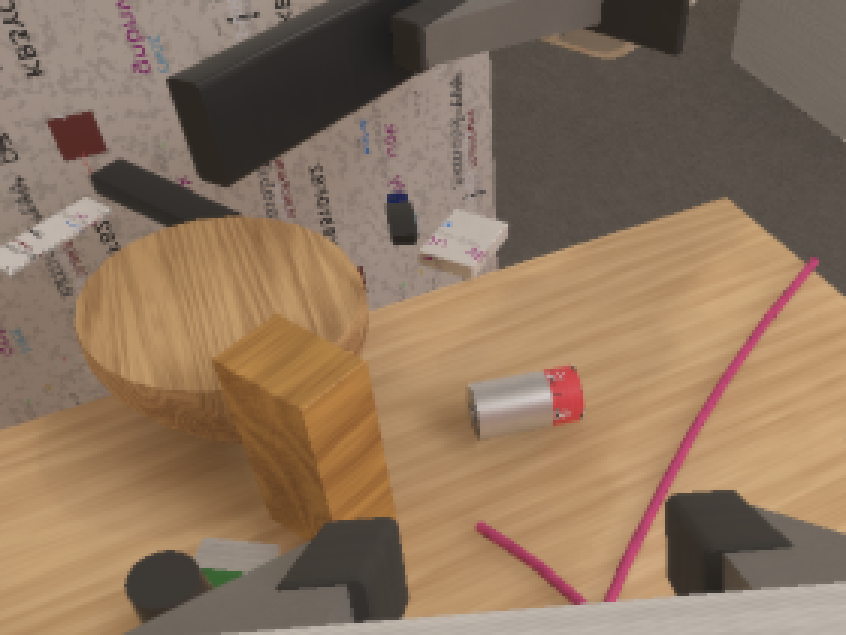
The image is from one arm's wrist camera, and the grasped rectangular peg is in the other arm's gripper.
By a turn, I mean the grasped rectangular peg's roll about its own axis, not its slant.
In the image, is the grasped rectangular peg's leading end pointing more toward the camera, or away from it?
toward

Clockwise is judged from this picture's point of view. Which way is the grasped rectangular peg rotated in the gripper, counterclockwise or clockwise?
counterclockwise
